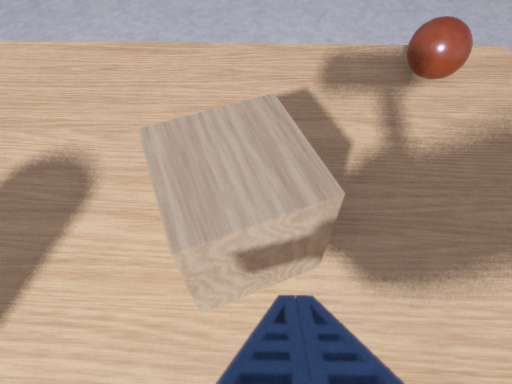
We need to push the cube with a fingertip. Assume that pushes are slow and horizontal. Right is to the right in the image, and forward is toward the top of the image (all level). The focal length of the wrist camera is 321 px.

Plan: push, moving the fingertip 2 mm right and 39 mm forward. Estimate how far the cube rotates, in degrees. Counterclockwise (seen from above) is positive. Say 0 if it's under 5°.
13
